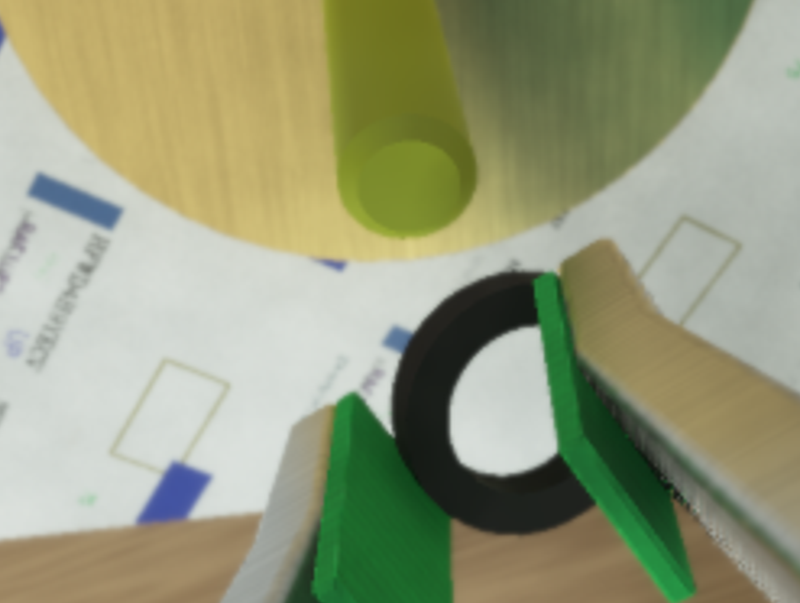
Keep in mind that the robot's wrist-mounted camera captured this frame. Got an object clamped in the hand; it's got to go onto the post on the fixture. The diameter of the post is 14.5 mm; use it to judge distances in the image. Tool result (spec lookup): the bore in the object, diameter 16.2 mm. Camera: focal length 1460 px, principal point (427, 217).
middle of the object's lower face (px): (511, 394)
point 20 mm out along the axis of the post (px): (427, 294)
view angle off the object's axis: 29 degrees
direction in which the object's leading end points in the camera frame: [-0.32, -0.20, 0.93]
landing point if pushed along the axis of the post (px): (488, 296)
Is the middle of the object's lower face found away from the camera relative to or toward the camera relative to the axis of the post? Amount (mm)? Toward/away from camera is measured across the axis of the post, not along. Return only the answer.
14.9 mm away
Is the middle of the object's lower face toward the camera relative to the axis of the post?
no
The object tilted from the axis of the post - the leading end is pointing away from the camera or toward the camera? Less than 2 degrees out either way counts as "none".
away
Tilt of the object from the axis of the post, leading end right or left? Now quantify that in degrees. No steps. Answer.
16 degrees left
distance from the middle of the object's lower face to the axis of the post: 16.0 mm
